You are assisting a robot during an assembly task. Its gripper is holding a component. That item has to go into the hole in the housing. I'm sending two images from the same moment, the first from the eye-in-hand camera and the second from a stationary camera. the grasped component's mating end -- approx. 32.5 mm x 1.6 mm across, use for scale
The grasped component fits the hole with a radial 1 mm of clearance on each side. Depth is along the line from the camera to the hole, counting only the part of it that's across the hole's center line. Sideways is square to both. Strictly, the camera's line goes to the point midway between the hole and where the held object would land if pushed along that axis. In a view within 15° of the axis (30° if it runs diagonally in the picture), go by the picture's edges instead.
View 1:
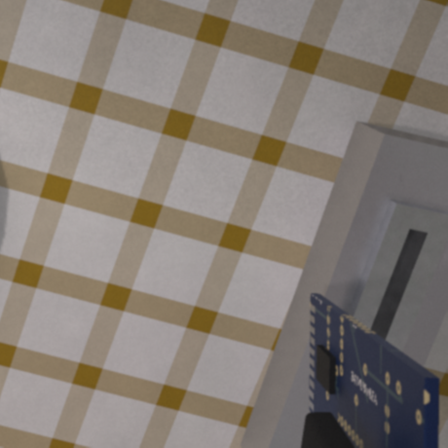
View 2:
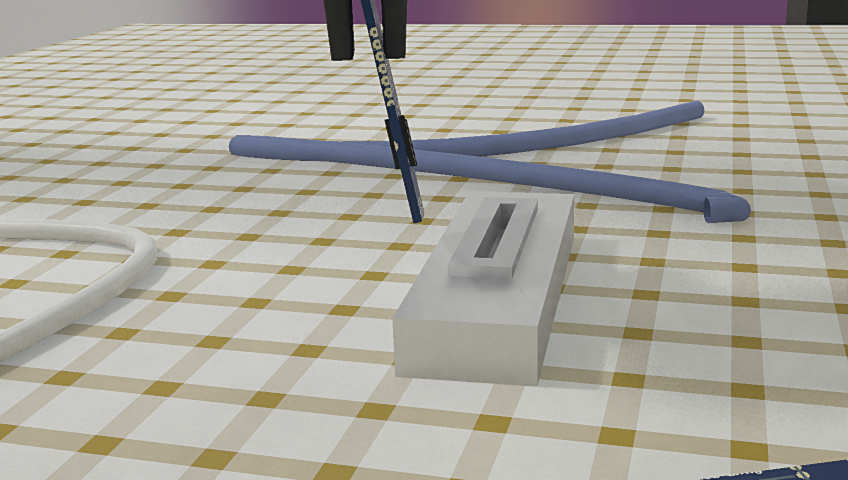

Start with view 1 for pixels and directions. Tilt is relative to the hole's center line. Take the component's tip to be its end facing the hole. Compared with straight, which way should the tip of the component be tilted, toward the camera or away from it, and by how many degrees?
Toward the camera, 19°
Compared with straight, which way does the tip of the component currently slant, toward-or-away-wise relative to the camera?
Away from the camera
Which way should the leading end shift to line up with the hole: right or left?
Right
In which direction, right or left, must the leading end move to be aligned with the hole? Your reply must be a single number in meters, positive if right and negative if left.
0.0184
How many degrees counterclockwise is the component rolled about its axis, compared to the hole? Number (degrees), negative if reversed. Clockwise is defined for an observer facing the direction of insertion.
13
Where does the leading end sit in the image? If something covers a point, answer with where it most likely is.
[313, 379]
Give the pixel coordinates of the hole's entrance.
[386, 313]
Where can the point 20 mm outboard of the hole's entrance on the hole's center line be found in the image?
[446, 367]
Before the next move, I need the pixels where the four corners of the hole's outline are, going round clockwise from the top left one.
[409, 228], [428, 232], [364, 392], [347, 389]
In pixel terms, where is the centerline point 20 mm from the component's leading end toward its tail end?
[341, 413]
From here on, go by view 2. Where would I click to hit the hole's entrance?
[496, 228]
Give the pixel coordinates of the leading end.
[419, 218]
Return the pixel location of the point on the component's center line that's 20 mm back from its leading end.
[395, 116]
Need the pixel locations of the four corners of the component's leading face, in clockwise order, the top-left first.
[417, 215], [425, 213], [422, 221], [413, 224]
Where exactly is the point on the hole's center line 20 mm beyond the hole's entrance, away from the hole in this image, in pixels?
[495, 132]
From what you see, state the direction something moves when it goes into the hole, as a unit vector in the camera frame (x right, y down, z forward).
[0.03, 0.94, 0.33]
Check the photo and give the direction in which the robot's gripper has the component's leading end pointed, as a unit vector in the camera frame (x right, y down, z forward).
[0.23, 0.97, 0.06]
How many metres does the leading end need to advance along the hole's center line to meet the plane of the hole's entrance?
0.0062 m
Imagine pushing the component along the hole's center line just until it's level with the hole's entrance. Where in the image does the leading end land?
[420, 248]
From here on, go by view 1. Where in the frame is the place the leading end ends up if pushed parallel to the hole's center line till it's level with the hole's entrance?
[300, 362]
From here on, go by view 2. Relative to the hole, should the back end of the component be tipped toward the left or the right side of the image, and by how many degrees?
Toward the right side, 12 degrees
